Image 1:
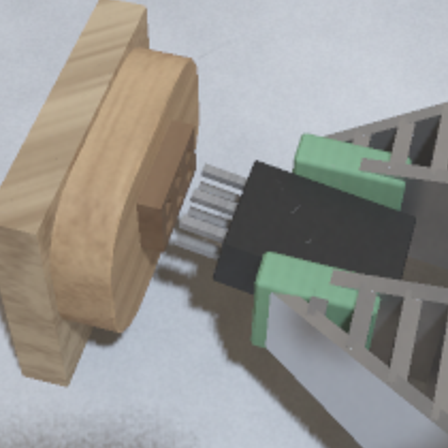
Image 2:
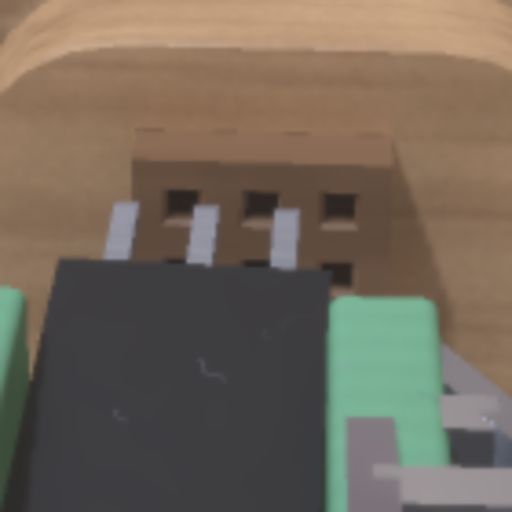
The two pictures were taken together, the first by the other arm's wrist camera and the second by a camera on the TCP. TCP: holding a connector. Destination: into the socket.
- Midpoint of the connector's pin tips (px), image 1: [189, 203]
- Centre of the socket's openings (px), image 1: [179, 188]
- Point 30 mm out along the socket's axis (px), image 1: [362, 229]
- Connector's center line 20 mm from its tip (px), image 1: [310, 246]
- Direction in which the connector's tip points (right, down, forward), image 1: [-0.94, -0.33, 0.03]
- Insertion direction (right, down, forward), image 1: [-0.97, -0.20, 0.13]
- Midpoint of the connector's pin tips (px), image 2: [206, 247]
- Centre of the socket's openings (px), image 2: [260, 243]
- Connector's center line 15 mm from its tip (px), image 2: [182, 432]
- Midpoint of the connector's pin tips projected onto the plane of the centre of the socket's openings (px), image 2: [209, 222]
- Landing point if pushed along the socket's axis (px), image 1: [172, 199]
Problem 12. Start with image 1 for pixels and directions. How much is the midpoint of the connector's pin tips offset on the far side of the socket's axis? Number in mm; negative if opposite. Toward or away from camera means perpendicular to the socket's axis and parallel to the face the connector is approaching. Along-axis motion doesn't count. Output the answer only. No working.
-3
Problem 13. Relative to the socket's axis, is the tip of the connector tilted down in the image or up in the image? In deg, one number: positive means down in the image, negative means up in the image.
-7
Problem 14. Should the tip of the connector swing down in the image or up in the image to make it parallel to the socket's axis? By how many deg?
7° down
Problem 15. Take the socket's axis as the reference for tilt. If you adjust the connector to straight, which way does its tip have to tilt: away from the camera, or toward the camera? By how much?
Away from the camera, 7 degrees
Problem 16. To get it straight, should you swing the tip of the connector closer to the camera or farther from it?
farther
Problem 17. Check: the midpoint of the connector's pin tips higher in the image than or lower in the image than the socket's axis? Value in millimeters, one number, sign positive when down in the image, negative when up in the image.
2
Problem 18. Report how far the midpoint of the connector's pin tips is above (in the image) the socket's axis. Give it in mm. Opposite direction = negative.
-2
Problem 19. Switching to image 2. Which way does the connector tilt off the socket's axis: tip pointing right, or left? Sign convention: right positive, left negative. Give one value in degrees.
1
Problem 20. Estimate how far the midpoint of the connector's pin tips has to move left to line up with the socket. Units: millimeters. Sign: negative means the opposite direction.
-3
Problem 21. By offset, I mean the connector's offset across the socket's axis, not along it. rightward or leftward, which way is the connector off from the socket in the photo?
leftward
